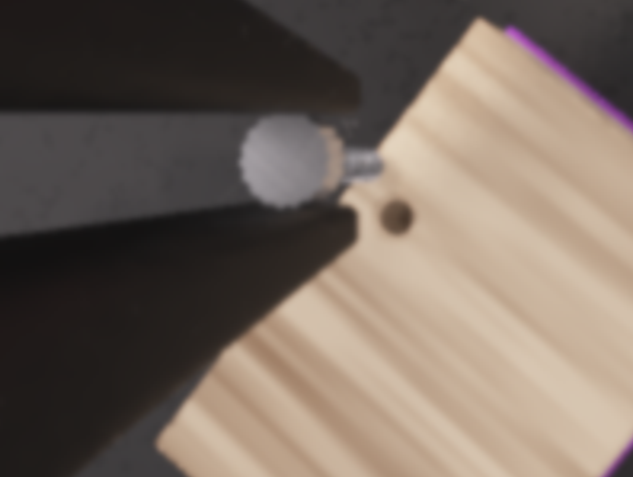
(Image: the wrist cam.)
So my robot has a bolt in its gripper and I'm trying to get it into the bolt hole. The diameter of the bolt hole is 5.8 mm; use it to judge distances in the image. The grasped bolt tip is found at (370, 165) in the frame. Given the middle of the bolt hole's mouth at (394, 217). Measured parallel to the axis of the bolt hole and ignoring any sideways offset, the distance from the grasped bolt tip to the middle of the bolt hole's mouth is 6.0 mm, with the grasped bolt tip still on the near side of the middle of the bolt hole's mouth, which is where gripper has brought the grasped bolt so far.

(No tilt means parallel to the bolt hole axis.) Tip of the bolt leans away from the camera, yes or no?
Yes
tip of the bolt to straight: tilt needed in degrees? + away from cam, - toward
-2°
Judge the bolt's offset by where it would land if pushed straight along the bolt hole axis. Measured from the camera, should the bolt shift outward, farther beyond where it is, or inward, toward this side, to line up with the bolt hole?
Inward
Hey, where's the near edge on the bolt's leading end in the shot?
(385, 165)
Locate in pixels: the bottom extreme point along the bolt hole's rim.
(394, 236)
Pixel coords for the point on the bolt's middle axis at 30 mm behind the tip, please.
(290, 159)
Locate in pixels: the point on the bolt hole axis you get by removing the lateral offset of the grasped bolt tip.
(380, 218)
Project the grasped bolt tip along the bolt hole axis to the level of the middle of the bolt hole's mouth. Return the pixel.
(384, 166)
